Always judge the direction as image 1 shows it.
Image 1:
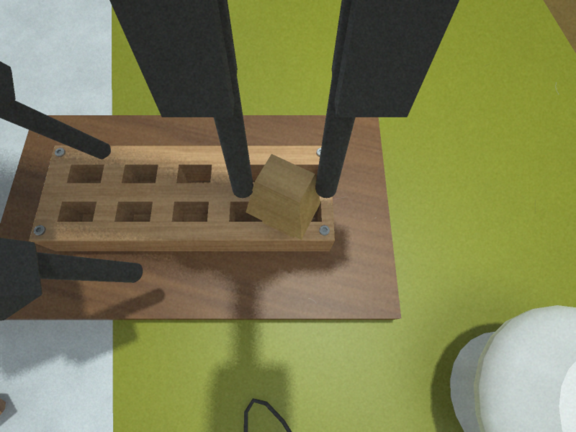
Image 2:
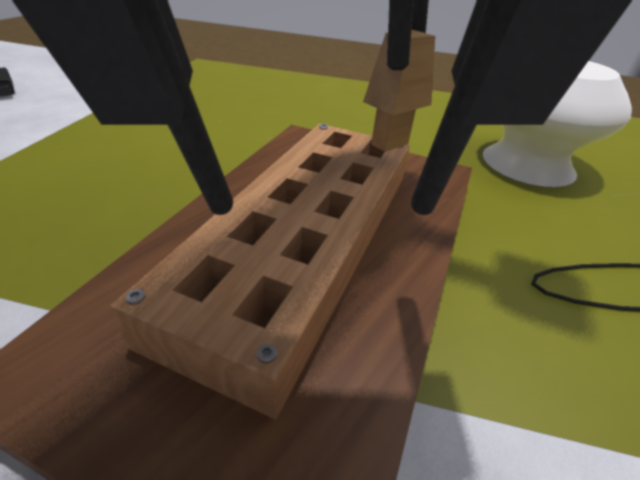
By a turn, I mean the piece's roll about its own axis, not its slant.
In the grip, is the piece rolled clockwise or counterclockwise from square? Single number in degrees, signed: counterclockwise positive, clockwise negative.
-27
